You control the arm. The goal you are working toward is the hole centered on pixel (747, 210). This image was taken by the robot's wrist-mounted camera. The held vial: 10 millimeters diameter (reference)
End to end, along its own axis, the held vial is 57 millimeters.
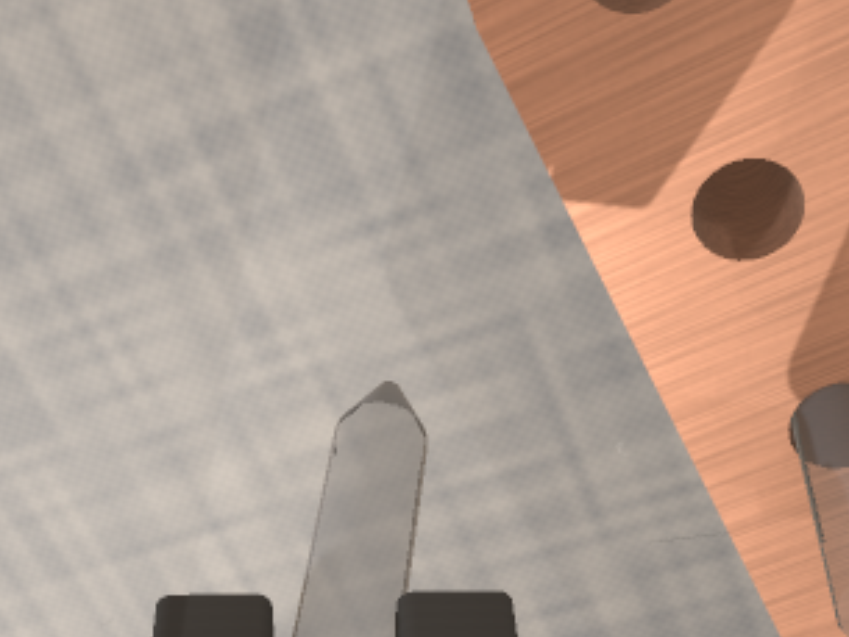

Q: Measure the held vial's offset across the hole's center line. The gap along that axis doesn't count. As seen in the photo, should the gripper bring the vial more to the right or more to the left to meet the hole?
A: It should bring it more to the right.
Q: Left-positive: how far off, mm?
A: 37.9 mm
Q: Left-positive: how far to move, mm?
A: -37.9 mm
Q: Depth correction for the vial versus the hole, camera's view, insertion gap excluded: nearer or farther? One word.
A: nearer
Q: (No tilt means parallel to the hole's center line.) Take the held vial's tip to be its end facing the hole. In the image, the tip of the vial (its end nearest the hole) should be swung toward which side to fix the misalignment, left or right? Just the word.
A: left
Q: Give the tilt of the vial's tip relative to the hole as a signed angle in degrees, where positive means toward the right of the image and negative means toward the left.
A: +3°
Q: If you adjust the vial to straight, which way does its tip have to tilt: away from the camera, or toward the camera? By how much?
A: Away from the camera, 4 degrees
